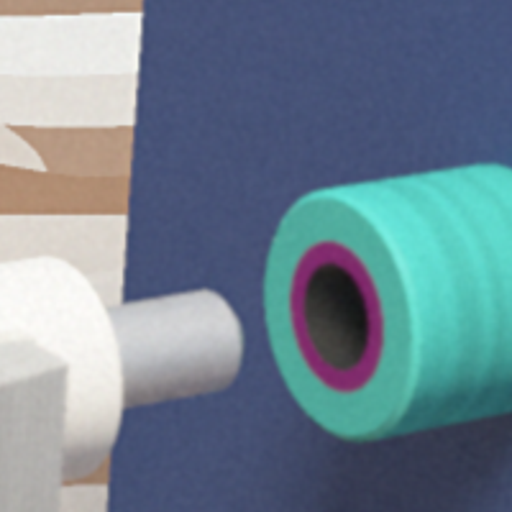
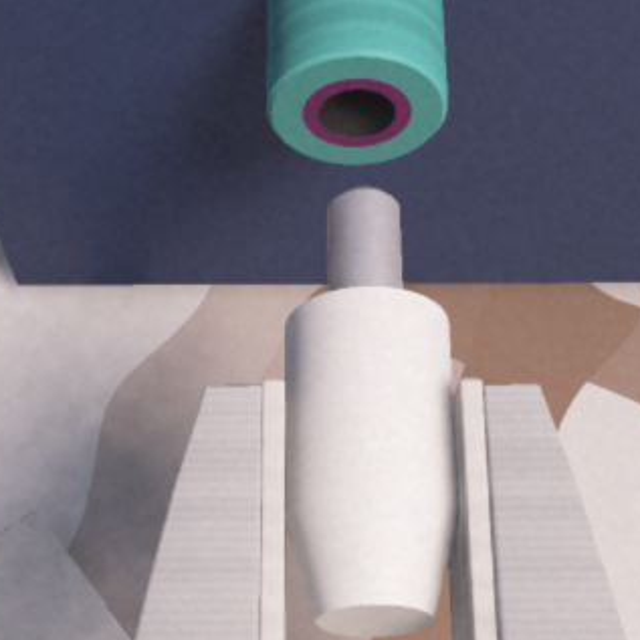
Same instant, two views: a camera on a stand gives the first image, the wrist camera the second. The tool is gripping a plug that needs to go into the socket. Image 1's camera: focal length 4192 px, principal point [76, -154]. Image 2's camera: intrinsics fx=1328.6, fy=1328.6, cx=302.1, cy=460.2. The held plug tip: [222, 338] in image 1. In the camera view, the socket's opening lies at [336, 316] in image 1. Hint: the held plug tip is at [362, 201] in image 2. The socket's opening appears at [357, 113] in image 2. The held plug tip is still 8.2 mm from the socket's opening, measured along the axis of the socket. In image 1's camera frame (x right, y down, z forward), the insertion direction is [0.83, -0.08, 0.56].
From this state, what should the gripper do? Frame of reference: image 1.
It's lined up and straight, so slide it straight in.

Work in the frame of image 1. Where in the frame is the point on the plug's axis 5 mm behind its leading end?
[148, 351]

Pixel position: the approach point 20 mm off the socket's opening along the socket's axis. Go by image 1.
[41, 370]

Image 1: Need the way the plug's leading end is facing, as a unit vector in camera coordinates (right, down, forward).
[0.82, -0.08, 0.56]

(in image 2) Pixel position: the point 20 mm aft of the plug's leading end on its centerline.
[369, 441]

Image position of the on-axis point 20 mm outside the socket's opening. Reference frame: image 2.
[362, 339]

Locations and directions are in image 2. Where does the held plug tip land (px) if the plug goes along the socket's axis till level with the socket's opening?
[360, 113]

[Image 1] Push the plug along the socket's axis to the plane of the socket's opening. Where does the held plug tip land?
[339, 317]
